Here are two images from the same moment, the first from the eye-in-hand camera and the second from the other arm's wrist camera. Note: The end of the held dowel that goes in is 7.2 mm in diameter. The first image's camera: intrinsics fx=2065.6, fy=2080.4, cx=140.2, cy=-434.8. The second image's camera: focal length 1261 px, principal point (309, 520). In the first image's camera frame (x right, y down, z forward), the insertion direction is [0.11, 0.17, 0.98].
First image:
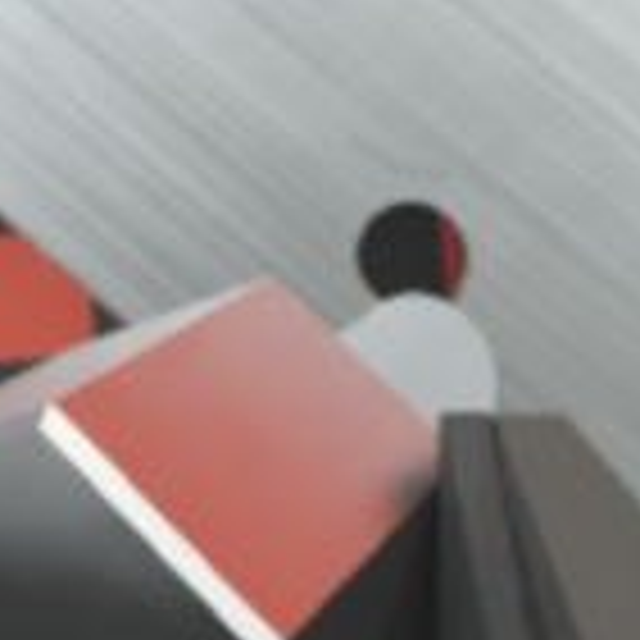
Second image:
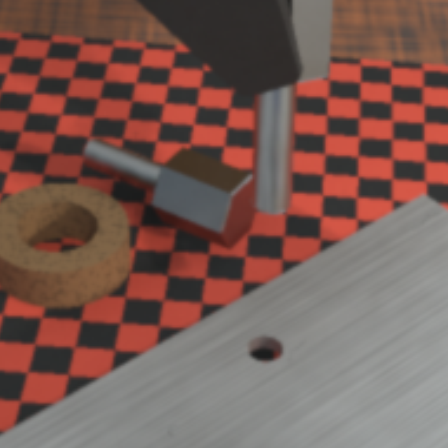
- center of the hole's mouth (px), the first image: (412, 260)
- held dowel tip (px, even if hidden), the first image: (427, 368)
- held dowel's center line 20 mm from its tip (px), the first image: (285, 490)
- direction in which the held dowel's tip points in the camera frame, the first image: [0.41, 0.11, 0.91]
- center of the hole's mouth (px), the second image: (265, 348)
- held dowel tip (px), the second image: (271, 209)
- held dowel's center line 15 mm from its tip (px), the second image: (274, 125)
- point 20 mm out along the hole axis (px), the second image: (268, 271)
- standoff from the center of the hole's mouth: 34.3 mm
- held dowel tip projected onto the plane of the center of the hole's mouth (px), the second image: (265, 349)
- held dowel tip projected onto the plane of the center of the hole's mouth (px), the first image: (412, 259)
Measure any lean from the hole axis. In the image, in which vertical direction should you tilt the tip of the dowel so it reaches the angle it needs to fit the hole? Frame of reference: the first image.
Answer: Down
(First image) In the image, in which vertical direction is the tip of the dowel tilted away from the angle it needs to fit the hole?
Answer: Up
